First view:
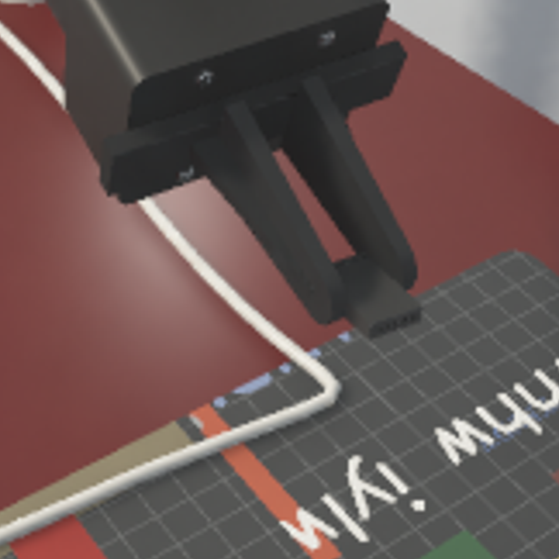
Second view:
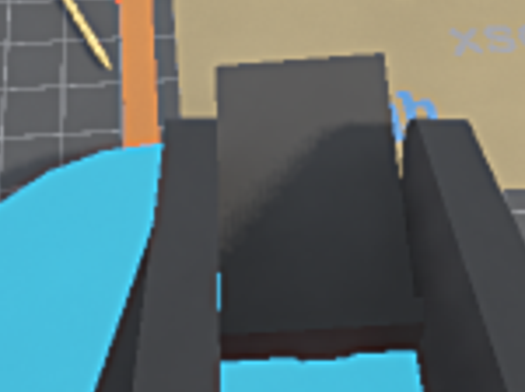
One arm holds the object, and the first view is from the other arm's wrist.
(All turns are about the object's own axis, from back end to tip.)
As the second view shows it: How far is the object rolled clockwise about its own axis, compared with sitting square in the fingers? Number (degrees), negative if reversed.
-6.8

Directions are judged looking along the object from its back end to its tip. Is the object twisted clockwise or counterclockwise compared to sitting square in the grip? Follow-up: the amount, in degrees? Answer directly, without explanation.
Counterclockwise, 6.8°

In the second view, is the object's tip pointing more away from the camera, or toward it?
Away
